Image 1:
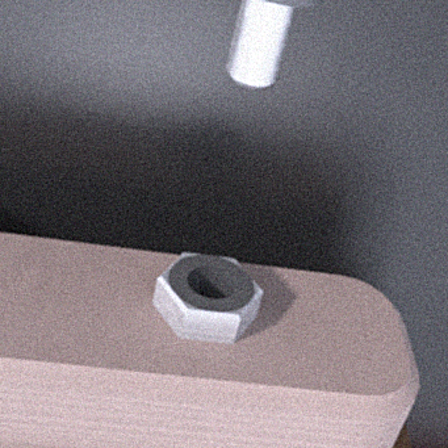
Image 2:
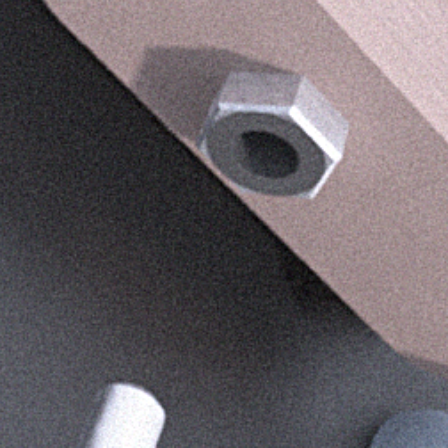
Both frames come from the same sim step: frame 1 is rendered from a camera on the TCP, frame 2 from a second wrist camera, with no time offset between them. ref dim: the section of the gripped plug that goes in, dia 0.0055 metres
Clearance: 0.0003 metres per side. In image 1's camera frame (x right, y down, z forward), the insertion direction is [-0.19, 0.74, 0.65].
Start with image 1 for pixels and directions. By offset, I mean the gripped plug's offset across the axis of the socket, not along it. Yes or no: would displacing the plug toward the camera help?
Yes

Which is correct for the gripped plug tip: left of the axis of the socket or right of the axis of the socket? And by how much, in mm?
left, 1.1 mm

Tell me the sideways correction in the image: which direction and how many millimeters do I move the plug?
Right, 1.1 mm

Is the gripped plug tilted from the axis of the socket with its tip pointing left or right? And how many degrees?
left, 0.9°

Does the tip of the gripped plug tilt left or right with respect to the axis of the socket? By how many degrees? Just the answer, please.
left, 0.9°
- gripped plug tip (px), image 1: (249, 79)
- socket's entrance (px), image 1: (211, 282)
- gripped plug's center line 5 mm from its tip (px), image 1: (260, 37)
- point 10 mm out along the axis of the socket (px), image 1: (227, 216)
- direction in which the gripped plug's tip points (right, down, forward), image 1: [-0.21, 0.74, 0.64]
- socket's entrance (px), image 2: (264, 154)
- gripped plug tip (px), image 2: (133, 397)
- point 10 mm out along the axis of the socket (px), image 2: (237, 242)
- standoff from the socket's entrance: 24.0 mm
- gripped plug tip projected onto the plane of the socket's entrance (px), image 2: (213, 174)
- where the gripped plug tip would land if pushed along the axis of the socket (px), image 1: (209, 251)

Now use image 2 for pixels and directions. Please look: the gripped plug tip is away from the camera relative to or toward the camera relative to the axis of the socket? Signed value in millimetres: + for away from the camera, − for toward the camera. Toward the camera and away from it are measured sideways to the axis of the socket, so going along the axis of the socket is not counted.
5.0
